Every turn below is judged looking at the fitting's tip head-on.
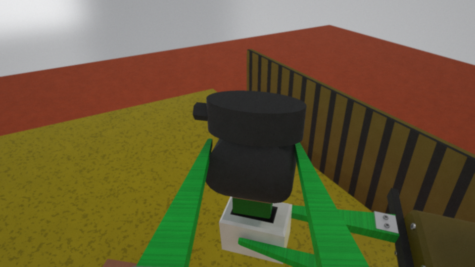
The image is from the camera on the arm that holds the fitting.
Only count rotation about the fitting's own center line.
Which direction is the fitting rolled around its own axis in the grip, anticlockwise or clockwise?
Anticlockwise
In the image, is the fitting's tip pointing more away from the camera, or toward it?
Away
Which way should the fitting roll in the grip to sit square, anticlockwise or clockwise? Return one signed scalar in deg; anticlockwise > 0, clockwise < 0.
-11
